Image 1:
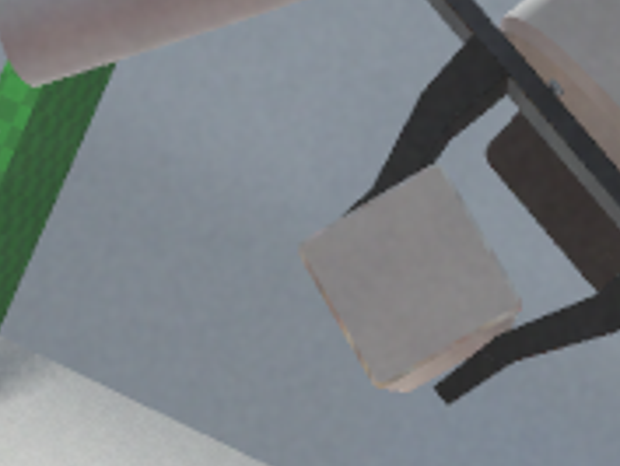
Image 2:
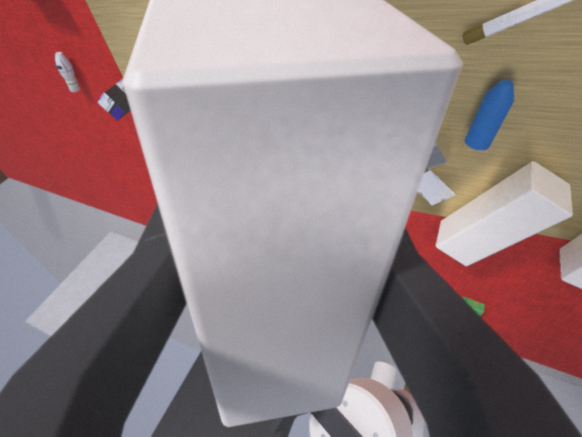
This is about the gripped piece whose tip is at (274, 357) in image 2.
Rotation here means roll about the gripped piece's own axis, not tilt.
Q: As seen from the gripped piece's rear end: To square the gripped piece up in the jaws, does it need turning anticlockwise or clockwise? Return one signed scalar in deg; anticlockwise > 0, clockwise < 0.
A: -9
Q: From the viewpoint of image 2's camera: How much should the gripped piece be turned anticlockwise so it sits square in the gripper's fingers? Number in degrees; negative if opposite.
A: -9
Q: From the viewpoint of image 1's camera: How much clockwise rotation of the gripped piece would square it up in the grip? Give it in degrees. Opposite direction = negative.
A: -9
